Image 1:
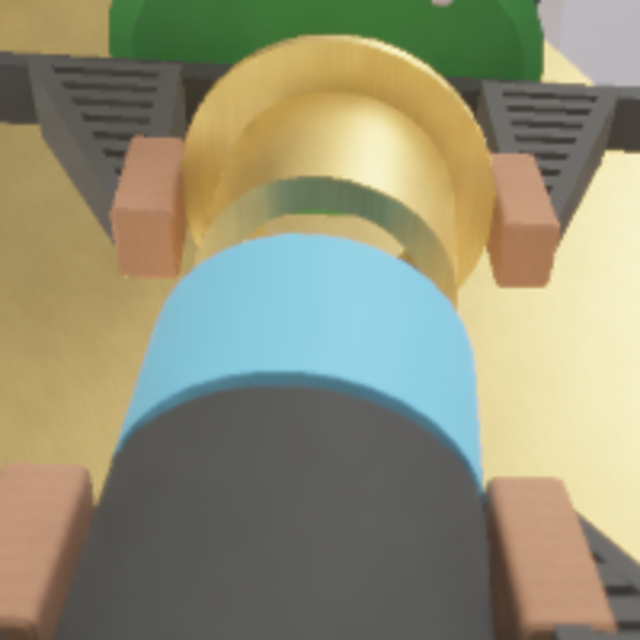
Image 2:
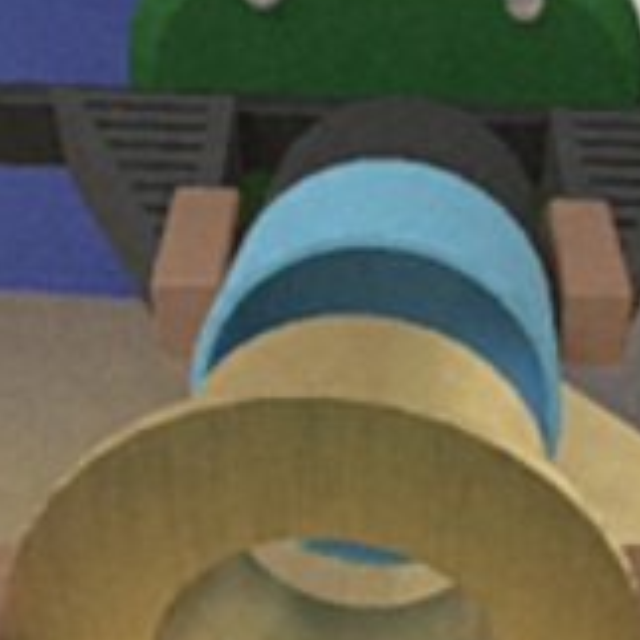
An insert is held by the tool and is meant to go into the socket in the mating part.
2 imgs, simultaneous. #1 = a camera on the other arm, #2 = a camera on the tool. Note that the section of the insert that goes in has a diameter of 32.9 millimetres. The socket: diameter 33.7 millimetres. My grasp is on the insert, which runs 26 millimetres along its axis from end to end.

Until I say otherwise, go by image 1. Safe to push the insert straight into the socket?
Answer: Yes. It's lined up and straight, so slide it straight in.
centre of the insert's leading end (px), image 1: [326, 301]
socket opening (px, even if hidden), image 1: [315, 377]
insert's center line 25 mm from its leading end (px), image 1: [339, 202]
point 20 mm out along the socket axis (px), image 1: [327, 279]
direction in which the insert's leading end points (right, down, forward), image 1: [-0.01, 0.73, -0.68]
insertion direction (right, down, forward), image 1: [0.00, 0.73, -0.68]
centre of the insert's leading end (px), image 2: [363, 493]
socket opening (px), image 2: [377, 415]
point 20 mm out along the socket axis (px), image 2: [360, 525]
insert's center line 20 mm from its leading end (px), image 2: [339, 633]
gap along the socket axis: 15.0 mm
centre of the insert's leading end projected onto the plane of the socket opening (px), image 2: [375, 414]
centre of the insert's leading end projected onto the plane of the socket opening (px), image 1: [317, 376]
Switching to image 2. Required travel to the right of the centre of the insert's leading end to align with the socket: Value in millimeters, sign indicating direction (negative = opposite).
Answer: 0.2
